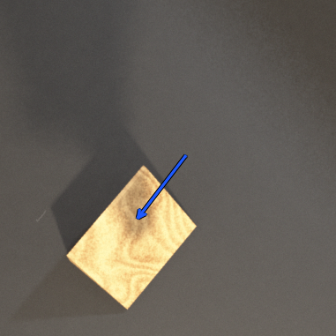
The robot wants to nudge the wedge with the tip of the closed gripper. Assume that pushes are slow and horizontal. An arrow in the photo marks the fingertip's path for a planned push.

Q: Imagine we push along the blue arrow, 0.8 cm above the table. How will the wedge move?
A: It slides along with almost no turn.
